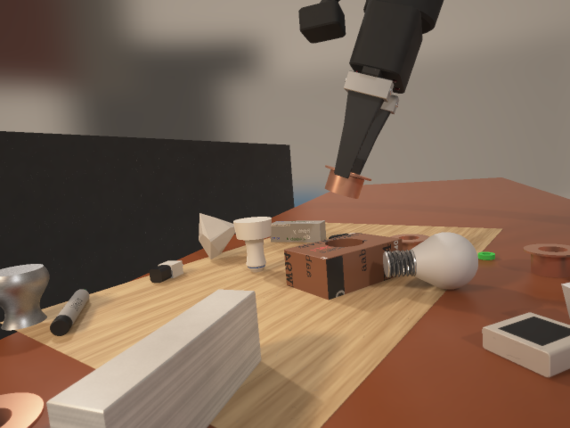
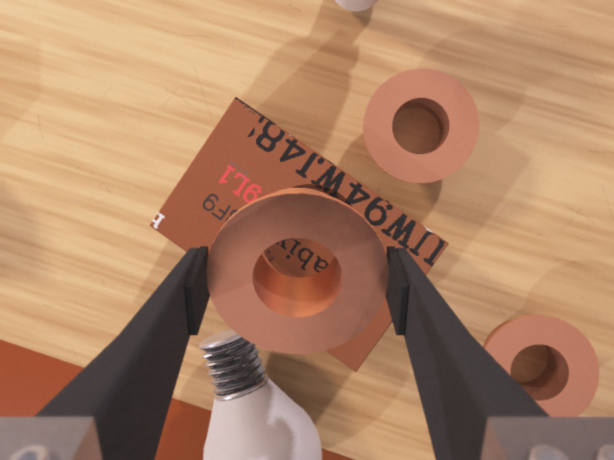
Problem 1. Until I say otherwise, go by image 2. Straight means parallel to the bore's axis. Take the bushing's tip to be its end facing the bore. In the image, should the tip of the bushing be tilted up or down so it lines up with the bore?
down

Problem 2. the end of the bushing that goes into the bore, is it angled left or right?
left
